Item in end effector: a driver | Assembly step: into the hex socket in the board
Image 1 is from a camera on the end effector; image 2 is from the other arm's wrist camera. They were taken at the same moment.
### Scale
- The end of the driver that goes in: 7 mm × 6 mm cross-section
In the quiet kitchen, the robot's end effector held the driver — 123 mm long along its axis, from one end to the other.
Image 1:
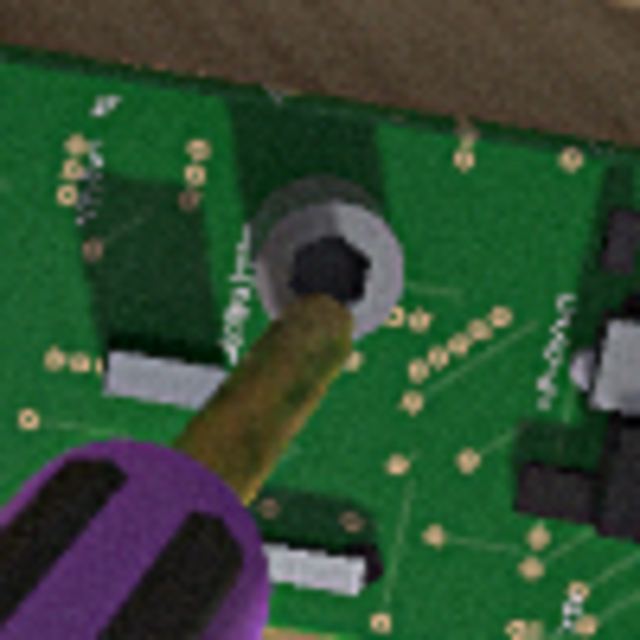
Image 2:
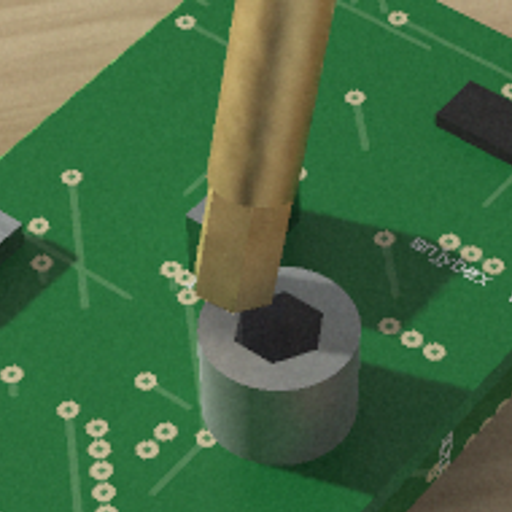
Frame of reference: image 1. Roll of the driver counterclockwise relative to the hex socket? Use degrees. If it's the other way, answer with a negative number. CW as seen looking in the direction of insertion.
9

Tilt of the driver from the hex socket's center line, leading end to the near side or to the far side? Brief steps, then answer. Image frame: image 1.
Leading end at (319, 327)
50 mm back along its center line: (185, 504)
If it were straight, that would be at (390, 548)
The difference has a component of 90.9 px to the near side
At about 13.66 px/mm, that's 90.9 / 13.66 = 6.7 mm
Its tail end leans asin(6.7 / 50) = 8° that way, so its leading end points to the far side
So: far side

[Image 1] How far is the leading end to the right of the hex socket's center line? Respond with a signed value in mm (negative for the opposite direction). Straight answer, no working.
-2.3

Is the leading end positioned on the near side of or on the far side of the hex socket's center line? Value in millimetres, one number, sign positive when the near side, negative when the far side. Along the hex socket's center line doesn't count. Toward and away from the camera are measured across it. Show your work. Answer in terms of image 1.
Image 1: leading end at (319, 327), hex socket at (329, 273)
Image 2: leading end at (232, 291), hex socket at (279, 327)
Let g be the gap along the axis, d the offset away from image 1's camera, and s the offset to the right in image 1
s ≈ -2.3 mm
In image 1 it looks 4.1 mm out along the axis: 0.3 g + 0.95 d + 0.02 s = 4.1
In image 2 it looks 2.8 mm out along the axis: 0.66 g + 0.12 d - 0.74 s = 2.8
Solving: g = 0.9 mm, d = 4.1 mm
So: -4.1

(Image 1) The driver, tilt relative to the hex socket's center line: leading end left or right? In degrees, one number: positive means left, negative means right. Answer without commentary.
-14

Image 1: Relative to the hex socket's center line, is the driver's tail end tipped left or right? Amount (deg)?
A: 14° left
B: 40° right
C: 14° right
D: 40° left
A
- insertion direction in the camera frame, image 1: [0.07, -0.23, 0.97]
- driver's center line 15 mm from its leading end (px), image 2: (263, 123)
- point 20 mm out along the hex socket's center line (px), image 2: (277, 137)
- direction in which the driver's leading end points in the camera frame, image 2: [-0.16, 0.71, 0.69]
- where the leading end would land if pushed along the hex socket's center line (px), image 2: (232, 299)
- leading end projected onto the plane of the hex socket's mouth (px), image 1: (318, 324)

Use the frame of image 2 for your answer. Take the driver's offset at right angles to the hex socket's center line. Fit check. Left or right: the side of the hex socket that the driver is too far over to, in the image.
Left

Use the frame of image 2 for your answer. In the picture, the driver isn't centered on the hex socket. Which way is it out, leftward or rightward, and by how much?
Leftward, 3.6 mm

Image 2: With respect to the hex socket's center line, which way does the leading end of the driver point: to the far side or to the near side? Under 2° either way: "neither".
near side

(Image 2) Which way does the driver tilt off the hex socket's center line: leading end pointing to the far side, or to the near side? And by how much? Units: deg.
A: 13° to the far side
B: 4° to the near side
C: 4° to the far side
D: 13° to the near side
D
